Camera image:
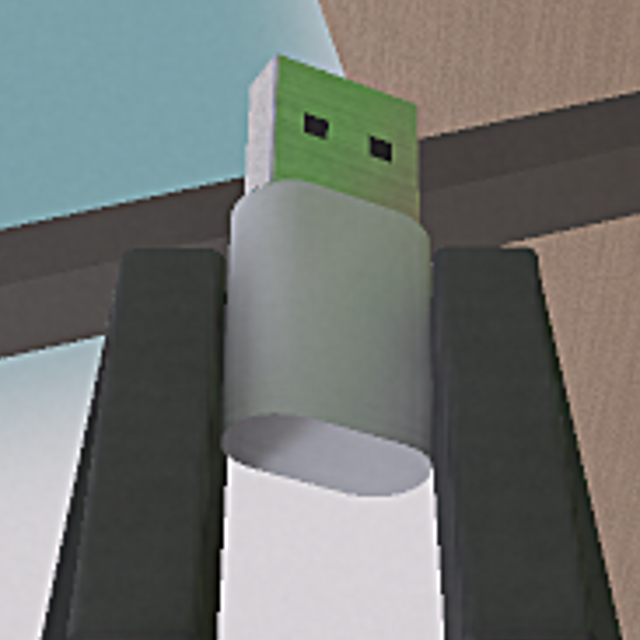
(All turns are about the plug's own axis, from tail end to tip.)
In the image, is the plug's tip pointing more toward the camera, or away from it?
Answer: Away
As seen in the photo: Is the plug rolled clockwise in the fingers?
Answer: Yes
